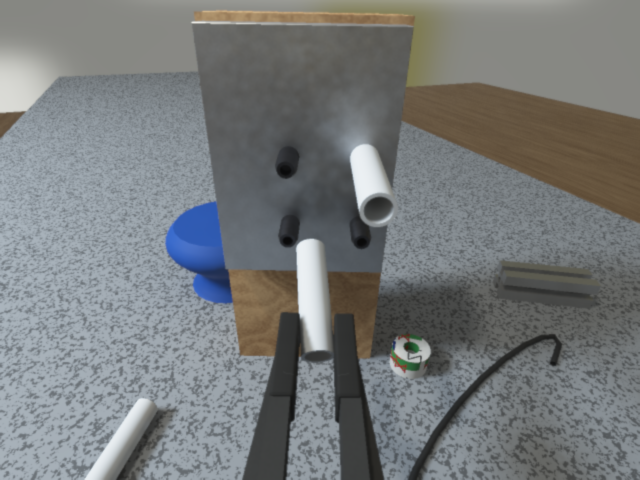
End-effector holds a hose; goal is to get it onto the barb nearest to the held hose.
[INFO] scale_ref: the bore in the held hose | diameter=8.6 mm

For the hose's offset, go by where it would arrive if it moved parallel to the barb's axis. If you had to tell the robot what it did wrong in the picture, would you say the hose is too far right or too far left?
I'd say it's too far right.
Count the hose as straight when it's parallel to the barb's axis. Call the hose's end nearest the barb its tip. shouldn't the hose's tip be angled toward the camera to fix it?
no
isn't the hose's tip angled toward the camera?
yes
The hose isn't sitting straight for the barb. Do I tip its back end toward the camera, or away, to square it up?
Toward
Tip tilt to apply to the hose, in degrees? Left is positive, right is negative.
-7°
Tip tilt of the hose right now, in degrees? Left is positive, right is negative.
+7°
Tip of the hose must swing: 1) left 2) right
2
